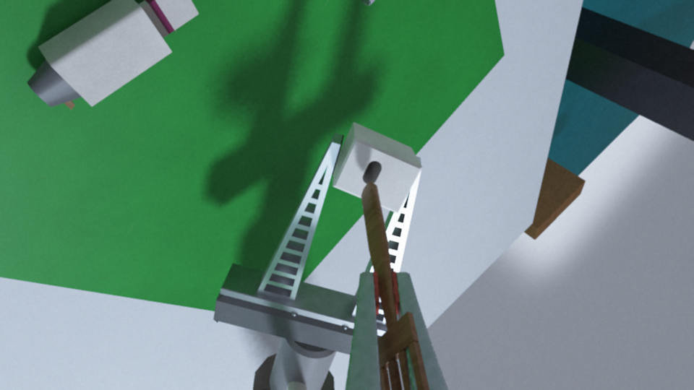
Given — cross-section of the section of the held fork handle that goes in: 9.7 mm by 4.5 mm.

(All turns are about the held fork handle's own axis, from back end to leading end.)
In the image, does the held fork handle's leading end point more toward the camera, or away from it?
Away
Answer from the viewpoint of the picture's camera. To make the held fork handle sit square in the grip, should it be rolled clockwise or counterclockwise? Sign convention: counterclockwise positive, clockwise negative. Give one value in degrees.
32
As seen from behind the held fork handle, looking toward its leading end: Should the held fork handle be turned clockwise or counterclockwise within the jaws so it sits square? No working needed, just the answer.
Counterclockwise
